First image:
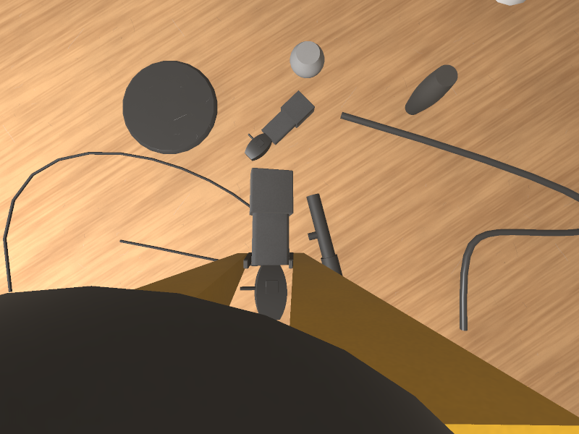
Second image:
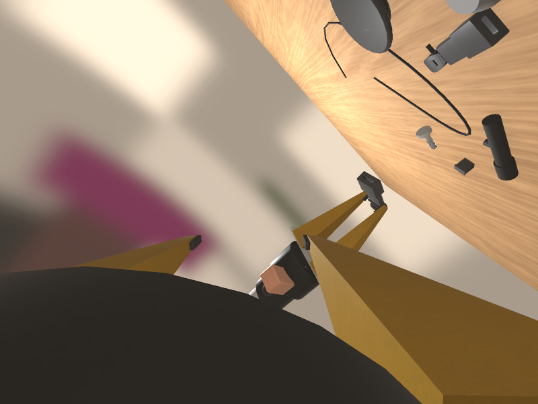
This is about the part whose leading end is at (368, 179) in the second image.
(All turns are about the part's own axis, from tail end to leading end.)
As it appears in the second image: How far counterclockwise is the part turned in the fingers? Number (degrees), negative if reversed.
14
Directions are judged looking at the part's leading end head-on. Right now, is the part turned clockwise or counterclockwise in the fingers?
counterclockwise
